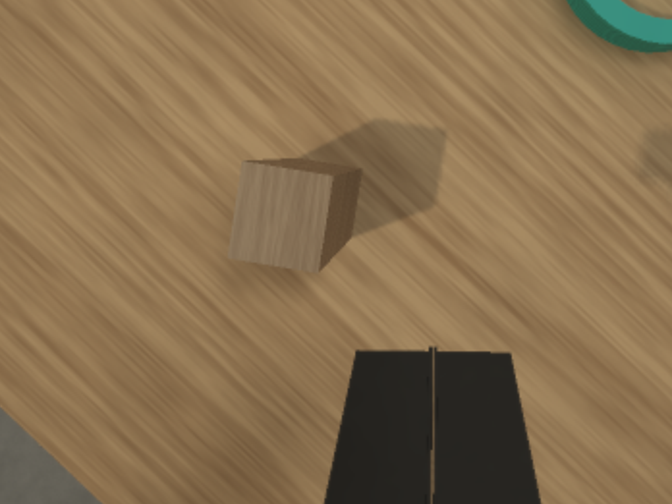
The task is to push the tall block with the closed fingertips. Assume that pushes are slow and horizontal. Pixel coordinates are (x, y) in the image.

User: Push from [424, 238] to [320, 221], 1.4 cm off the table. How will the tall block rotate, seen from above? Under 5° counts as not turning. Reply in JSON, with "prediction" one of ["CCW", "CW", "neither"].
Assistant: {"prediction": "CW"}
